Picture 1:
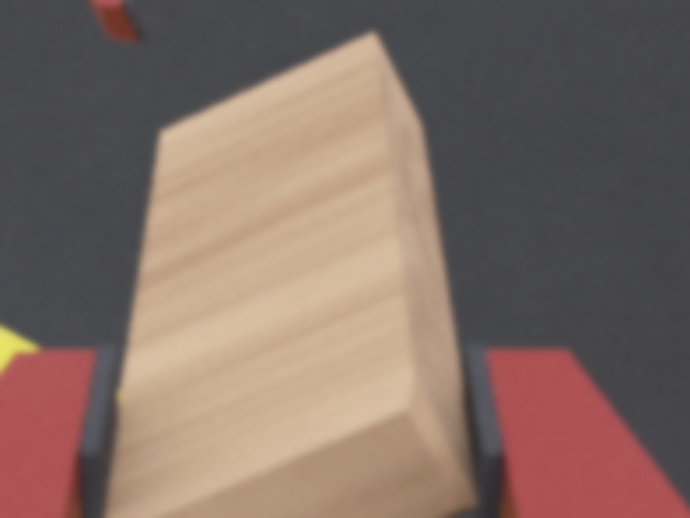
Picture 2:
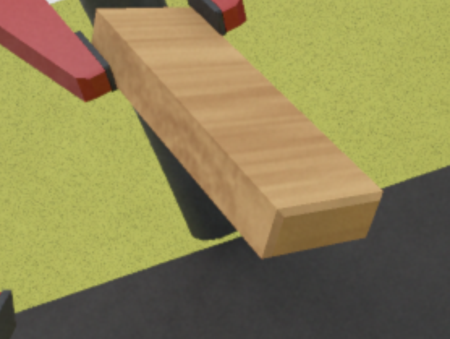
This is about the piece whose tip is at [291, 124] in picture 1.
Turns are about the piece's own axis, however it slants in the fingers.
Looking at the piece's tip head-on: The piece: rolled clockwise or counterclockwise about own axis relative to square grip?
clockwise
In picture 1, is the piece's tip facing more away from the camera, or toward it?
away
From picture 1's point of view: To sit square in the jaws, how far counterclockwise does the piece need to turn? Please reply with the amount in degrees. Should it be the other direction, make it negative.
-26.4
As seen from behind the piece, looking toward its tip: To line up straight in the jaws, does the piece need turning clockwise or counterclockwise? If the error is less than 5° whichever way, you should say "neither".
clockwise
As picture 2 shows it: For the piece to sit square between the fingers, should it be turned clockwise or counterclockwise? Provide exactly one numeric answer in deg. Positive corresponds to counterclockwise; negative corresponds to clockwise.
26.4
